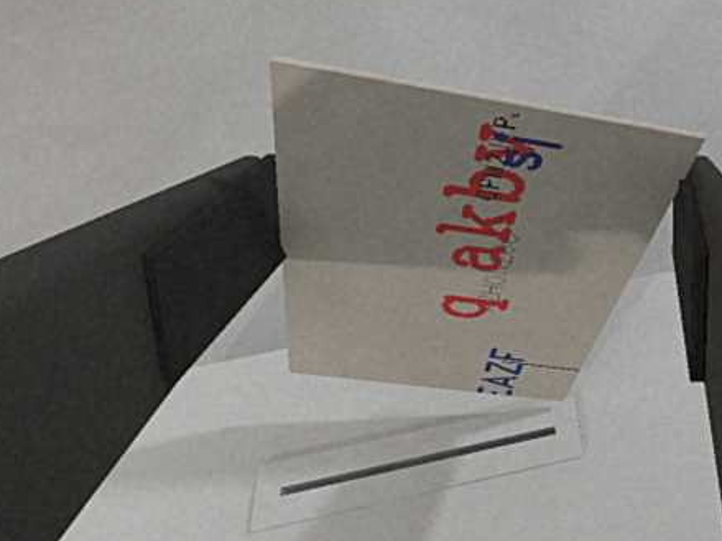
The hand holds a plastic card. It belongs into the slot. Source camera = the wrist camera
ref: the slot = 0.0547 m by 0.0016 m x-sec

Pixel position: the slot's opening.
(420, 460)
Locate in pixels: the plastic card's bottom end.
(431, 385)
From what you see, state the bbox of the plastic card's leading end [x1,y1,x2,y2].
[296, 369, 556, 401]
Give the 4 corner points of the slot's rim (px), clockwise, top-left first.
(284, 486), (551, 426), (552, 435), (283, 495)
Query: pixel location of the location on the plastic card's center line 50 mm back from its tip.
(463, 252)
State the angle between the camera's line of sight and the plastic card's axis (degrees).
22.0 deg
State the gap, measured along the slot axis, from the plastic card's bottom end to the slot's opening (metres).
0.011 m
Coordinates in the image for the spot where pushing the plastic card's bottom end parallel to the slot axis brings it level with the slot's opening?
(443, 405)
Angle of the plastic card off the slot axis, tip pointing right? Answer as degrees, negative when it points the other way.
-17.3
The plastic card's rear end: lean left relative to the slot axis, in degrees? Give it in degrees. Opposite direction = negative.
-17.3
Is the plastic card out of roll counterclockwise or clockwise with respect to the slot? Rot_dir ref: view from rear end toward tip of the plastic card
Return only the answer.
clockwise
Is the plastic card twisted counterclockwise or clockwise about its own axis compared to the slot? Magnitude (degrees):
clockwise, 11.2 deg
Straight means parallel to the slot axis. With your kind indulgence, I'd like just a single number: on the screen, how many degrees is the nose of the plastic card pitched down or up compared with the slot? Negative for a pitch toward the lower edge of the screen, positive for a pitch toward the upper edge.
-3.7°
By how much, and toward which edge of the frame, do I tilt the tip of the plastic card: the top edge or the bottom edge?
3.7° toward the top edge
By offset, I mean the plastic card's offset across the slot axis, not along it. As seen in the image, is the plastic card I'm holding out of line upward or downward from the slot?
upward
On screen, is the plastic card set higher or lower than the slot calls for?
higher
